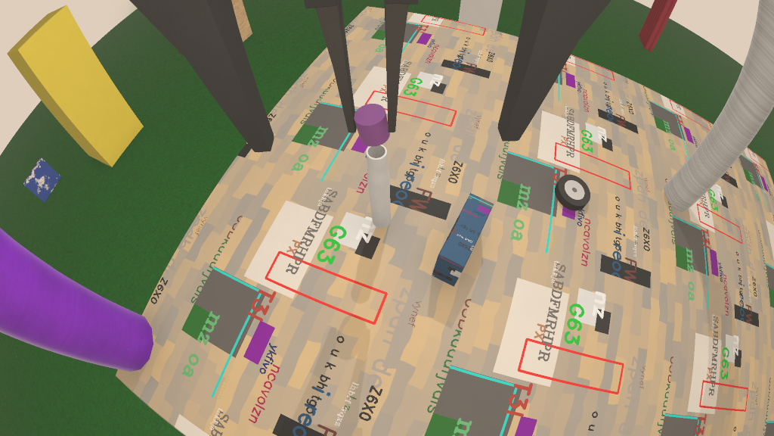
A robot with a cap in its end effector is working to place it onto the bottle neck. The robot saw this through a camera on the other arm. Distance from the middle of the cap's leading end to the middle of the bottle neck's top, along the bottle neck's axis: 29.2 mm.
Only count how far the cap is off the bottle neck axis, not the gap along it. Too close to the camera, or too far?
Too close.
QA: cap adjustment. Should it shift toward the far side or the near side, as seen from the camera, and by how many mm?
Far side, 8.8 mm
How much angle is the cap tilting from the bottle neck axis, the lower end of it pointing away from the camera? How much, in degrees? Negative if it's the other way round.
-1
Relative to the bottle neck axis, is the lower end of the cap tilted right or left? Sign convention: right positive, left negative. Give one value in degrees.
7
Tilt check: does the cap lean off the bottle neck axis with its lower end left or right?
right
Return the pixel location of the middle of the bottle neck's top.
(376, 151)
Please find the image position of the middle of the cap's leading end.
(375, 135)
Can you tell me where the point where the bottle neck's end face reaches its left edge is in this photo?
(365, 152)
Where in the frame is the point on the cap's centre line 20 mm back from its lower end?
(370, 116)
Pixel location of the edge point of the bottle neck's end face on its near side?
(377, 159)
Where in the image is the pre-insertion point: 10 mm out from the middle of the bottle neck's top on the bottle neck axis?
(375, 143)
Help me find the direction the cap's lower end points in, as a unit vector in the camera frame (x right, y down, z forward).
[0.14, 0.48, 0.87]
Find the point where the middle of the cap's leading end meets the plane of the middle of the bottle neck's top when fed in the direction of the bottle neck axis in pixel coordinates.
(376, 159)
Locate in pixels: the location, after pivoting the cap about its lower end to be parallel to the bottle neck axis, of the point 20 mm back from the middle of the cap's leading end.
(373, 116)
